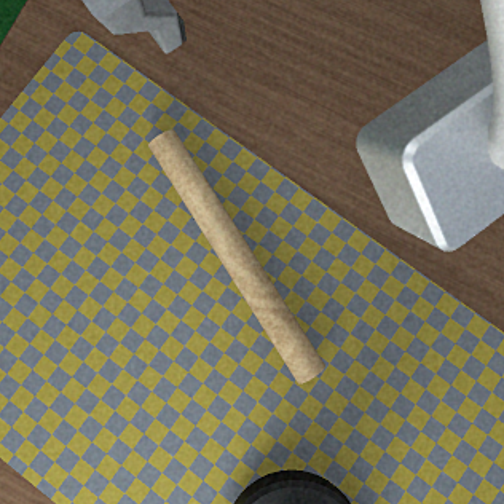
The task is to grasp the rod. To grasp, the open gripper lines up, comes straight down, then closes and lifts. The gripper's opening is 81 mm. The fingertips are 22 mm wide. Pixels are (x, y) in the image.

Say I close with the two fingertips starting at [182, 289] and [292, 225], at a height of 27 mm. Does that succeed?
No
